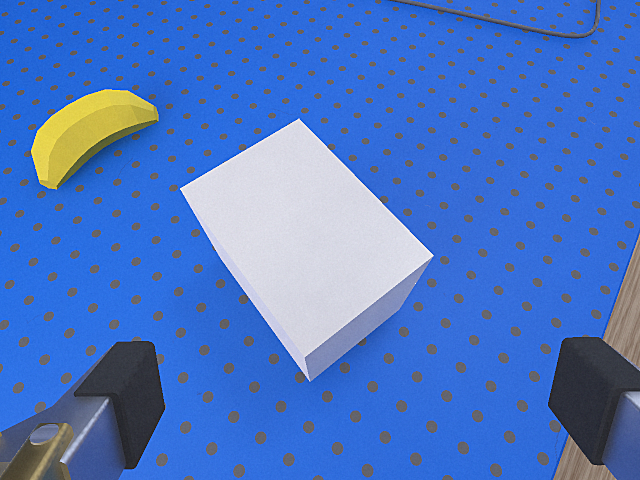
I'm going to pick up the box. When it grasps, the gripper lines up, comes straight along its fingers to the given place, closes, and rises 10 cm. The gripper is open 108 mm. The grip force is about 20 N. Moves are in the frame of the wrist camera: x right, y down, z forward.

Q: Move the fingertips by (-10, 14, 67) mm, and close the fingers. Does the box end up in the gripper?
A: No

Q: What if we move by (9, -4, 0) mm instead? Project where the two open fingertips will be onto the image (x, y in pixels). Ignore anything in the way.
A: (192, 361) and (585, 358)

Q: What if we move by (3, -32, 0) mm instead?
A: (173, 261) and (566, 258)

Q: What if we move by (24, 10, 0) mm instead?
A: (247, 412) and (639, 408)
